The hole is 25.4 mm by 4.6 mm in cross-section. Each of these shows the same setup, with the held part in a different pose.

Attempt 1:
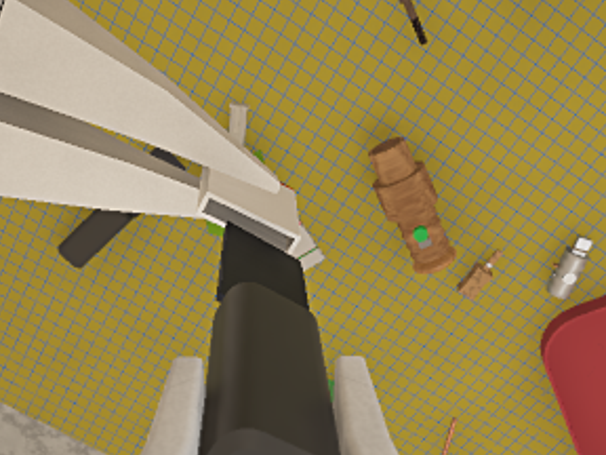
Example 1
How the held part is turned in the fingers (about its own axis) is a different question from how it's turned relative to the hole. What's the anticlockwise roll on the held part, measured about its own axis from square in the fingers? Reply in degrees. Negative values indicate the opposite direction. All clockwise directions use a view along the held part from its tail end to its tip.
-30

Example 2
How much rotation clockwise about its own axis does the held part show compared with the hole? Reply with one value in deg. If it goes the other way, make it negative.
2

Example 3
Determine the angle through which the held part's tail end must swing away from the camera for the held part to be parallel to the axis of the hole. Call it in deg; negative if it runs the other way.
7

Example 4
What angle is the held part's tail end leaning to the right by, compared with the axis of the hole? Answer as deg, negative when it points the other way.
0
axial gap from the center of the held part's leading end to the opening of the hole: 1.0 mm

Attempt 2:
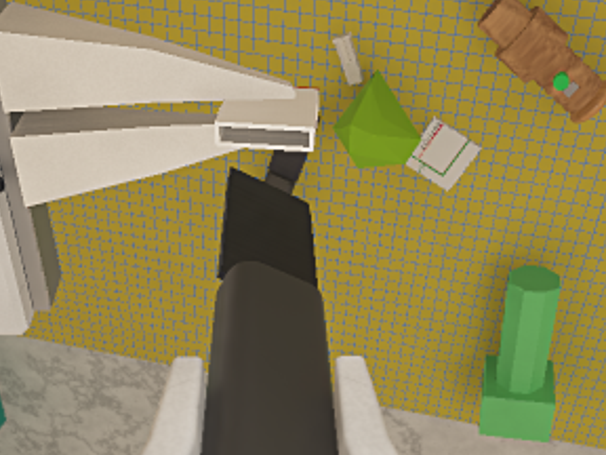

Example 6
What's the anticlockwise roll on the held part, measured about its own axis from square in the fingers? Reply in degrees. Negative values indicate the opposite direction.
-27

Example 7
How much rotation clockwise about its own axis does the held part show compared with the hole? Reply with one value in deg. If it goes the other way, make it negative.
27

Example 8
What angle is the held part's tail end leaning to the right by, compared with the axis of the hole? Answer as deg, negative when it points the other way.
5
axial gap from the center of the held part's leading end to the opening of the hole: 24.2 mm

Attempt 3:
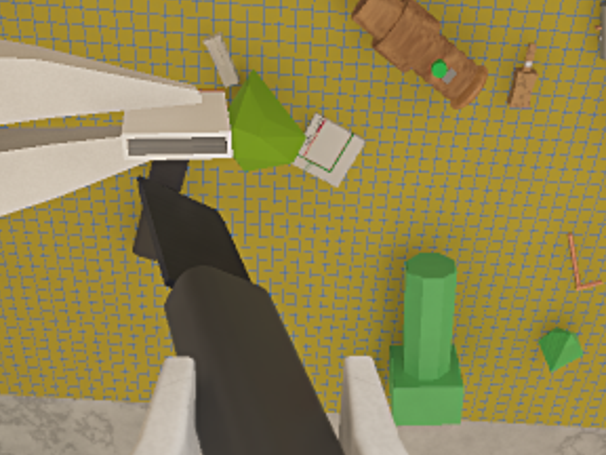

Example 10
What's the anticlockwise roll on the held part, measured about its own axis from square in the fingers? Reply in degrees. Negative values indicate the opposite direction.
-31

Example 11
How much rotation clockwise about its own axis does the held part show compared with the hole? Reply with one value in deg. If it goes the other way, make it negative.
32

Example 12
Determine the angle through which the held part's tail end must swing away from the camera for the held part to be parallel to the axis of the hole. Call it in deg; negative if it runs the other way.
1

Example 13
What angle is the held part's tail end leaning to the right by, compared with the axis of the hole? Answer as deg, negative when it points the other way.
8
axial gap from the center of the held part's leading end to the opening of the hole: 11.8 mm

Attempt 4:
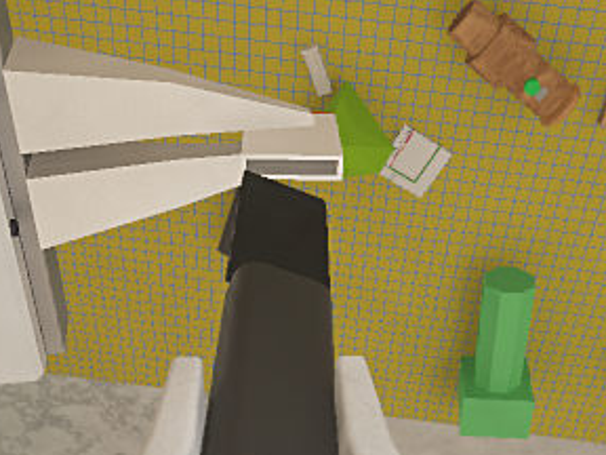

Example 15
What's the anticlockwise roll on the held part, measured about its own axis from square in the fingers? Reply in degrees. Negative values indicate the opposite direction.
-21

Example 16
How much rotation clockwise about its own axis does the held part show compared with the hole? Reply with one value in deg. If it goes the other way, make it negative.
21

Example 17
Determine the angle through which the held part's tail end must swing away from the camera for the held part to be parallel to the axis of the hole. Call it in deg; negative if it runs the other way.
0

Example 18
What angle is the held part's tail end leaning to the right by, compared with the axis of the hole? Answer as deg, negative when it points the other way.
-2
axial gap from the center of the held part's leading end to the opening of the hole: 14.9 mm

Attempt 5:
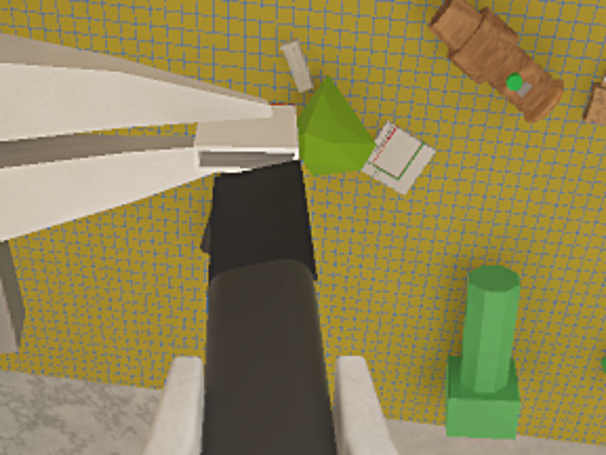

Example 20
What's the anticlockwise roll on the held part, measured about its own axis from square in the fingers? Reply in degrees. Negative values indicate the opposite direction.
13

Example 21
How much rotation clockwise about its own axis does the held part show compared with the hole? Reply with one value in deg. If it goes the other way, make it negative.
-13

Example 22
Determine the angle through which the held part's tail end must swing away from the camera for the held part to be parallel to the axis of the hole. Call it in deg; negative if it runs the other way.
-3

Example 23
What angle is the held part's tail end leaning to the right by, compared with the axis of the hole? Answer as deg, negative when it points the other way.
2
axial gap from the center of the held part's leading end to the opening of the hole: 10.6 mm

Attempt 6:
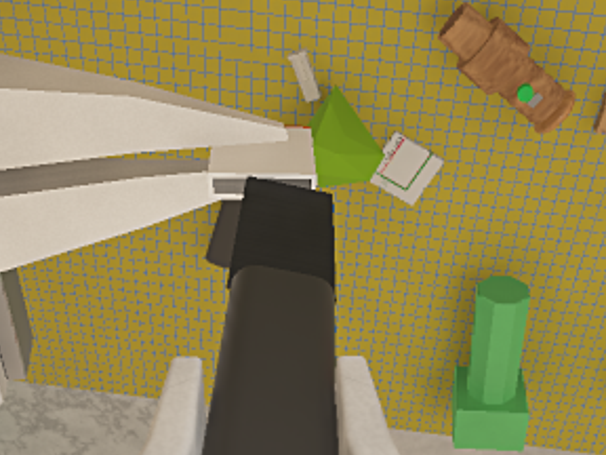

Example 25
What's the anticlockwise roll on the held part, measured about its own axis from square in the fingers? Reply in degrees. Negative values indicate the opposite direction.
-11

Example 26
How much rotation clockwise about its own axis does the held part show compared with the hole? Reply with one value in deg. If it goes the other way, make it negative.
11

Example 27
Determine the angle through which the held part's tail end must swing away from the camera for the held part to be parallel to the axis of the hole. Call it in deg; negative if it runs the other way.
0

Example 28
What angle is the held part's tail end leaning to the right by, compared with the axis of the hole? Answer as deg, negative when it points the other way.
-3
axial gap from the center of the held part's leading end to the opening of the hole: 0.8 mm

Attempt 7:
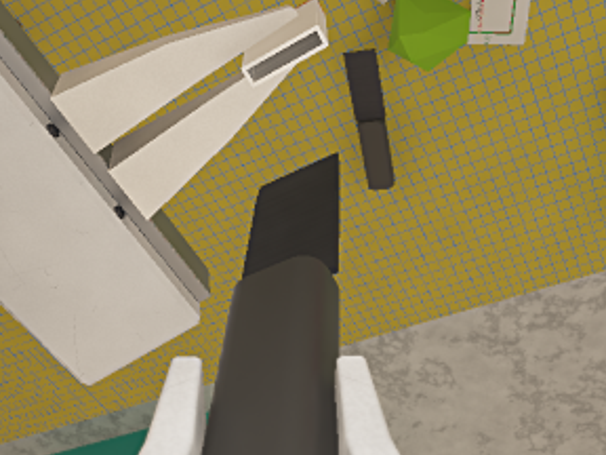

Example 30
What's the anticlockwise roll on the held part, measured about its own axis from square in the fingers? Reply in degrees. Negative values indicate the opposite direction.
29

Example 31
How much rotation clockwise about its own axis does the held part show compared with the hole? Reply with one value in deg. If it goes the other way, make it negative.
2

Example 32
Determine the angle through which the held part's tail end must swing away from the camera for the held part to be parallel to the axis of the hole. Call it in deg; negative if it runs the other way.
-2

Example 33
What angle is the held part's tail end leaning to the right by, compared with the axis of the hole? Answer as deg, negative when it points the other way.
-3
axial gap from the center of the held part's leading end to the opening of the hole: 63.2 mm

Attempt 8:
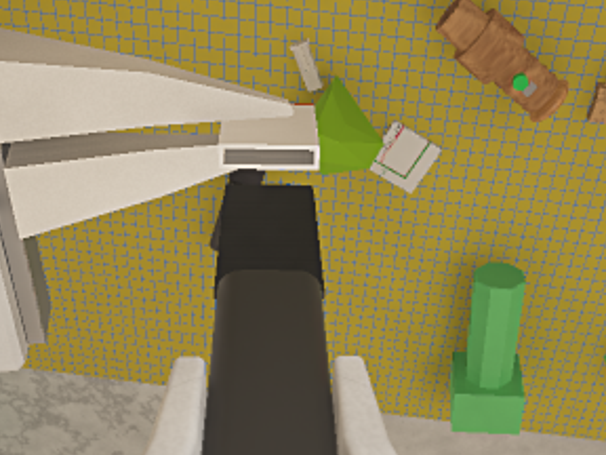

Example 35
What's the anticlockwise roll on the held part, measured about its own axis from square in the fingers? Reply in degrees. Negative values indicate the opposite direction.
0

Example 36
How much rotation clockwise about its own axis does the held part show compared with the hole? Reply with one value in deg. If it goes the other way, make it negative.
0

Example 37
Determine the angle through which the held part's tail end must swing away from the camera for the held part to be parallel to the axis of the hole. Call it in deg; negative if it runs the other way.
0

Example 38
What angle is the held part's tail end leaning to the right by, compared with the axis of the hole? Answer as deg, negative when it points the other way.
0
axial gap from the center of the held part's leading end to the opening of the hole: 18.2 mm
